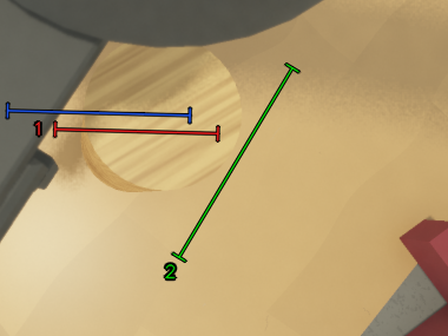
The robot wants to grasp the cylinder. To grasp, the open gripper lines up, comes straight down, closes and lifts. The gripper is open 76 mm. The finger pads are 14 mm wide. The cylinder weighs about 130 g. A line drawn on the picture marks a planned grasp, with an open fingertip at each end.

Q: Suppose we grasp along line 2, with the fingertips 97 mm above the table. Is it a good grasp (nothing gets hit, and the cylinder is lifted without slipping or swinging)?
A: No
